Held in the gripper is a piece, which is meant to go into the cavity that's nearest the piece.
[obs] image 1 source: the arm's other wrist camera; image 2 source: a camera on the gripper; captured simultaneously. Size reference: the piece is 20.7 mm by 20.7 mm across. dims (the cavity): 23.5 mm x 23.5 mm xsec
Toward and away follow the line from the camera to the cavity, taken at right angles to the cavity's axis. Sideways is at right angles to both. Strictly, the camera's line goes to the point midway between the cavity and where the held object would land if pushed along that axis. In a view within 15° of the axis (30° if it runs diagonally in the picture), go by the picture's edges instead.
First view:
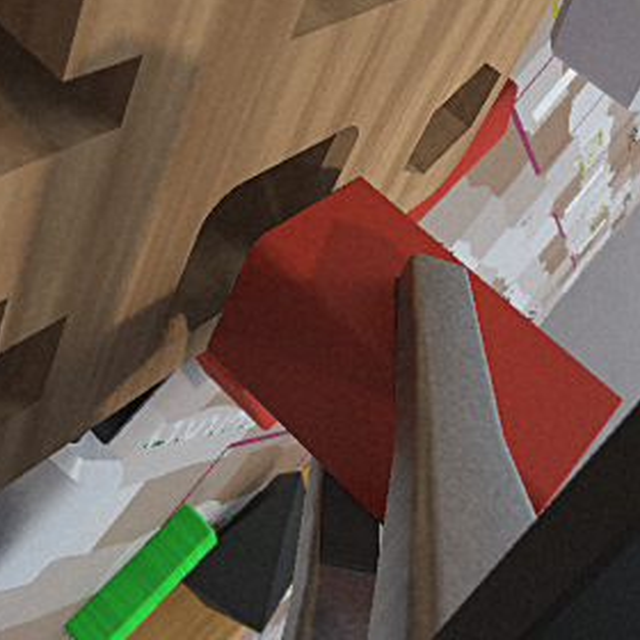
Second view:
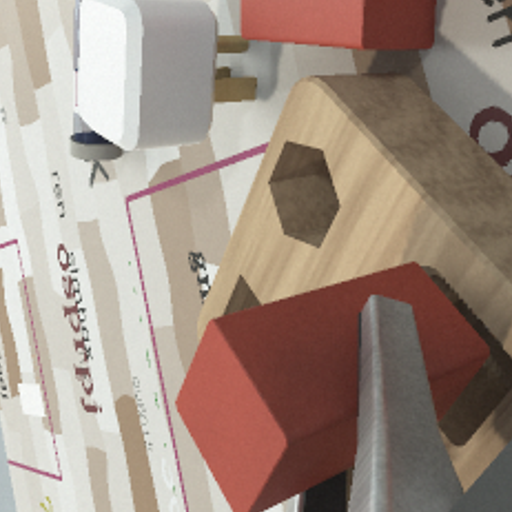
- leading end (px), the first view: [285, 261]
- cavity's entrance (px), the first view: [260, 235]
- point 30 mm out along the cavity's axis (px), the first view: [450, 411]
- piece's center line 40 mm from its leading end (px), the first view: [541, 496]
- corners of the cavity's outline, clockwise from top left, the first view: [220, 204], [353, 133], [291, 259], [163, 343]
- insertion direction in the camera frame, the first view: [-0.74, -0.60, 0.32]
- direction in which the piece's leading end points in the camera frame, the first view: [-0.74, -0.60, 0.32]
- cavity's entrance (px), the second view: [438, 364]
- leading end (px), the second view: [425, 342]
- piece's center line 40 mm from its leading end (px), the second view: [228, 420]
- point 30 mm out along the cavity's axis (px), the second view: [305, 422]
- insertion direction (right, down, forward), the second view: [0.74, -0.12, 0.67]
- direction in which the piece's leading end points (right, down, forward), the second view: [0.74, -0.12, 0.66]
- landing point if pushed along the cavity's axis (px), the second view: [436, 337]
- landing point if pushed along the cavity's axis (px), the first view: [268, 245]
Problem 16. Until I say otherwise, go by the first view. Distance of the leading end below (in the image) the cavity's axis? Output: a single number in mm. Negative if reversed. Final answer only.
0.3
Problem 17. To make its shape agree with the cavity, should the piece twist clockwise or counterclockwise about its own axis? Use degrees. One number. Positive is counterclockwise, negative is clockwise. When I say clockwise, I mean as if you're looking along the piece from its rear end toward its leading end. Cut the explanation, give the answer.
0
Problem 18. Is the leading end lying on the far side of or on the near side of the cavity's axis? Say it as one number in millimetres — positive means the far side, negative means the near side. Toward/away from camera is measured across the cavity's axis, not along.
4.8
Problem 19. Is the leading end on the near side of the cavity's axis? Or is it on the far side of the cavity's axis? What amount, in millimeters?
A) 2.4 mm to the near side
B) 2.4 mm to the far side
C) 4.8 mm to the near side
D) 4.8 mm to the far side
D
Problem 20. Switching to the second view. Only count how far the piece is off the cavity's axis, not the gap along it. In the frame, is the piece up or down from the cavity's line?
It's up from the line in the frame.
